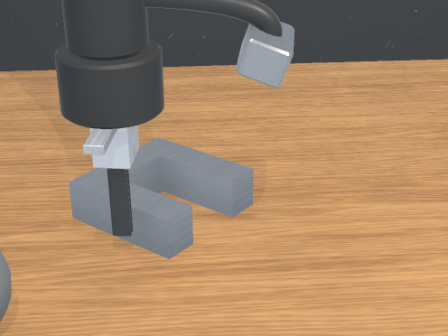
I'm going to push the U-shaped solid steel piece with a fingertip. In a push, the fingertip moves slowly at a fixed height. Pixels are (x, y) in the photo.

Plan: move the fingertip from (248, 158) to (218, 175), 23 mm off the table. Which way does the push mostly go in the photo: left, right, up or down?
left

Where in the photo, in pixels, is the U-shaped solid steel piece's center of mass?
(156, 190)

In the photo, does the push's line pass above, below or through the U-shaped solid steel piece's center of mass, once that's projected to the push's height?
Below it

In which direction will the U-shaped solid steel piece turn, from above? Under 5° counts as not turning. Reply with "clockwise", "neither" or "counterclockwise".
clockwise
